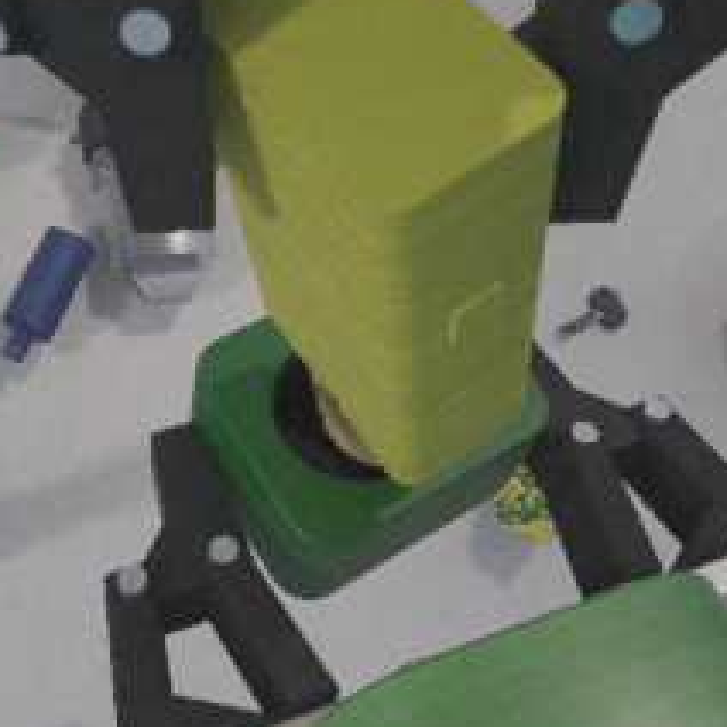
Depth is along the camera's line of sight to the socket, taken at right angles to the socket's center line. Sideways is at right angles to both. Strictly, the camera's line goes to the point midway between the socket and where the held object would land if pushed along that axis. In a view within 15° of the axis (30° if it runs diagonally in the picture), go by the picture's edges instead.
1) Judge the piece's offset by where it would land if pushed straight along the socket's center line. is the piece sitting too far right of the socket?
yes
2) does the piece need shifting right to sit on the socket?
no
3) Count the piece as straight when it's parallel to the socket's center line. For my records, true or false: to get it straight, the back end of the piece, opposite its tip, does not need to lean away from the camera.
False
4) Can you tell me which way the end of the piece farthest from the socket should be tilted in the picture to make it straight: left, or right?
Right
